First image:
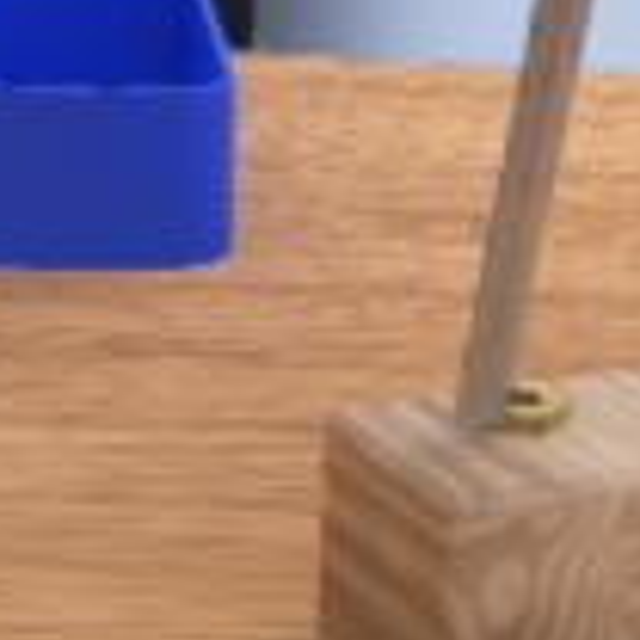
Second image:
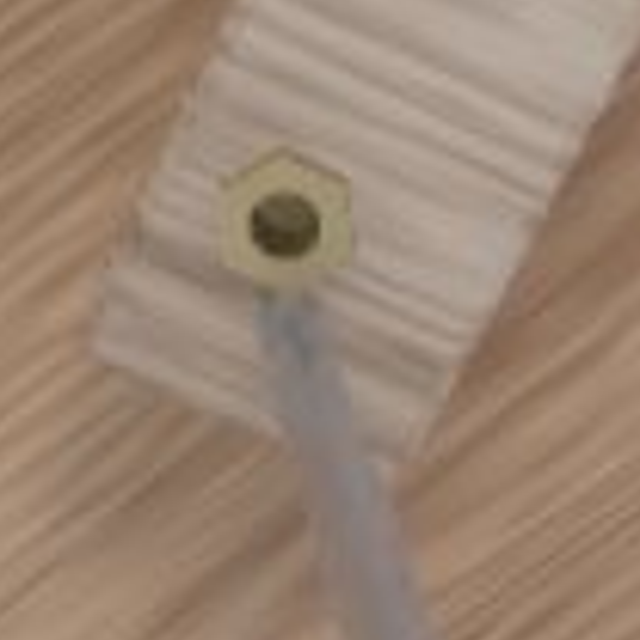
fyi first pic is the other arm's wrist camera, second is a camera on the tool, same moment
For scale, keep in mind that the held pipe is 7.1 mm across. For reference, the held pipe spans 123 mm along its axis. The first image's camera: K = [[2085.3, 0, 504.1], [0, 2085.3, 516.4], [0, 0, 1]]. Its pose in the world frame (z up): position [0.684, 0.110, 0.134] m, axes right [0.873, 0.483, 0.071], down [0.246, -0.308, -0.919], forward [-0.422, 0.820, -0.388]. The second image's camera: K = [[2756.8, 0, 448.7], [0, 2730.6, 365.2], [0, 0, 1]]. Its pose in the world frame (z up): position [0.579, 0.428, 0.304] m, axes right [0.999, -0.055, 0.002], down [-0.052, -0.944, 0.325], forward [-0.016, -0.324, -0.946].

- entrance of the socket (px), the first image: (517, 397)
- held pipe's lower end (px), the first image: (479, 412)
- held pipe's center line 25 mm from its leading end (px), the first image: (514, 241)
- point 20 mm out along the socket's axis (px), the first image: (528, 258)
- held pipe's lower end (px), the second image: (289, 325)
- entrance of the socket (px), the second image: (284, 225)
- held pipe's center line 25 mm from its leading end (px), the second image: (318, 415)
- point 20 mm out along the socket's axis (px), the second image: (273, 284)
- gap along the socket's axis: 0.7 mm
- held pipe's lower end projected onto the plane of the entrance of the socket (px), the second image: (290, 323)
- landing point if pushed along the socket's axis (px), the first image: (478, 417)
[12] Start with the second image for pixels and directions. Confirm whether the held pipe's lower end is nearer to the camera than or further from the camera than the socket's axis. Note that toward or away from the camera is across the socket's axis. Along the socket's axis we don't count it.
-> further
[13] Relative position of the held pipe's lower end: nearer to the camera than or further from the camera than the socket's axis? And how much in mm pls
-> further, 10.1 mm
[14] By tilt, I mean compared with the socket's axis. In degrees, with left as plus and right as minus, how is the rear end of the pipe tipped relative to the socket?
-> -9°
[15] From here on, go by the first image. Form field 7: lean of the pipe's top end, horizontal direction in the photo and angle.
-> Right, 7°
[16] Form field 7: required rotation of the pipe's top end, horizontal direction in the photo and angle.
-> Left, 7°
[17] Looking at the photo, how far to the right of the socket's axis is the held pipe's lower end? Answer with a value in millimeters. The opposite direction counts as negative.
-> -5.1
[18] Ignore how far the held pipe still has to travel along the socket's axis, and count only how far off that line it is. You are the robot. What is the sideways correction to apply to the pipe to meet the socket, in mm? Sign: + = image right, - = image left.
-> +5.1 mm
